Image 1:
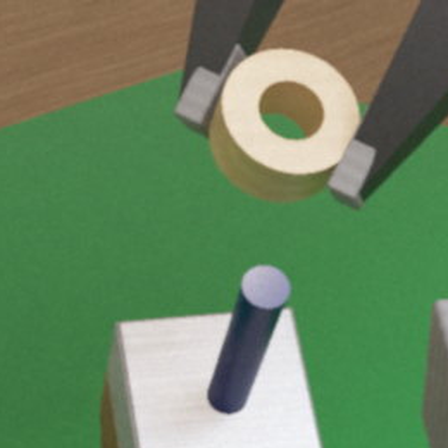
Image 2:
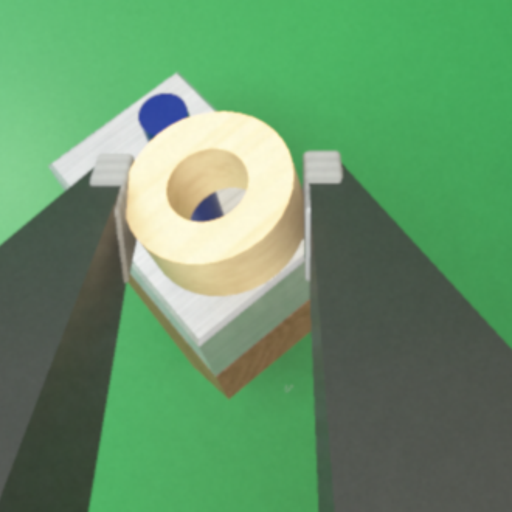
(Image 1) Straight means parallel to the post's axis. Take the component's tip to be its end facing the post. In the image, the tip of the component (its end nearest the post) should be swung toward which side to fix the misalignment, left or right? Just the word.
right
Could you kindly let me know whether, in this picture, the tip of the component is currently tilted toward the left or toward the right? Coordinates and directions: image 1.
The tip is tilted toward the left.
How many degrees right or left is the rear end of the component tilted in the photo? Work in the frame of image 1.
5° right.
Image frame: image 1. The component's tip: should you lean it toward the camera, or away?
toward
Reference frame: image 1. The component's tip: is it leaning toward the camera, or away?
away
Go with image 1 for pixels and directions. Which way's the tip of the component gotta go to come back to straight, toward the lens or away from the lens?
Toward
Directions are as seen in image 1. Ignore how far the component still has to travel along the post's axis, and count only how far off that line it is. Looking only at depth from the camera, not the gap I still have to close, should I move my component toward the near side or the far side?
Toward the near side.
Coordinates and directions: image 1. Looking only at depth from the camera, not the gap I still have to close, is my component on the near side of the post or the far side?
It's on the far side.
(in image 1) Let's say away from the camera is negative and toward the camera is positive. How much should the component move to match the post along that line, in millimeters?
+27 mm
